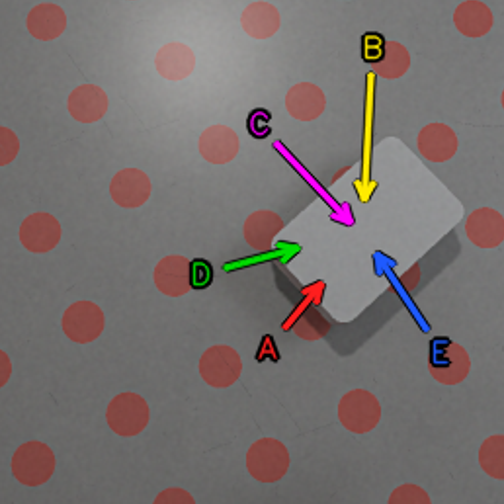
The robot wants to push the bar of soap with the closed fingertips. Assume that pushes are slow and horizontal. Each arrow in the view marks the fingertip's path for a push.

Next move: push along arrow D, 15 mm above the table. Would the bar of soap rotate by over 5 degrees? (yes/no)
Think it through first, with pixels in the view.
The push goes from [226, 267] to [296, 248].
In the view, it goes mostly right.
The center of mass is at [363, 232].
The push's line passes through the center of mass.
Pushing right, through the center of mass, slides it with almost no turn.
Answer: no
